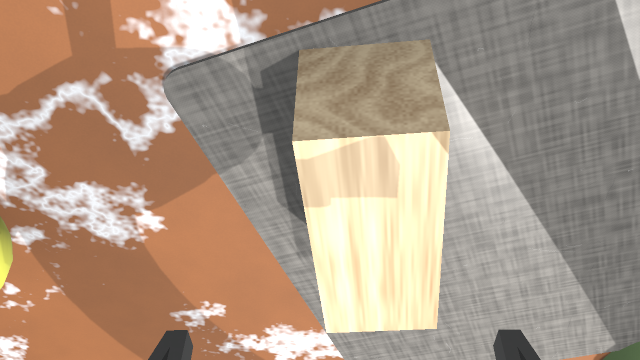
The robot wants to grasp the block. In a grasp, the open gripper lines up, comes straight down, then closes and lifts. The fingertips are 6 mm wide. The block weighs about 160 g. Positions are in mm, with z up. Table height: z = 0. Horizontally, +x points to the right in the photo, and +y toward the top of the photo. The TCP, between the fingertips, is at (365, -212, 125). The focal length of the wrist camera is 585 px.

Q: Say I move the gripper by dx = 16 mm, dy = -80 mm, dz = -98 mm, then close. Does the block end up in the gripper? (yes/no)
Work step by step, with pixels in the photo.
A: Open fingertips: (298, 228) and (446, 227)
Their height above the table: 27 mm
Way in: clear.
The fingers overlap it by 25 mm from their tips.
Width at the pads: 47 mm
Once gripped, the pads press on it head-on.
Weight: about 160 g
Center of mass: (373, 200), 16 mm horizontally from the middle of where it's gripped
The pads can hold that.
Answer: yes

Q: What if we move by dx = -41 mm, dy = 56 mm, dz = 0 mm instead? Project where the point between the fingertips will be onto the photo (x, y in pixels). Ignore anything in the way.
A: (46, 116)

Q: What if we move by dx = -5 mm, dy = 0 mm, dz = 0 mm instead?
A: (319, 337)
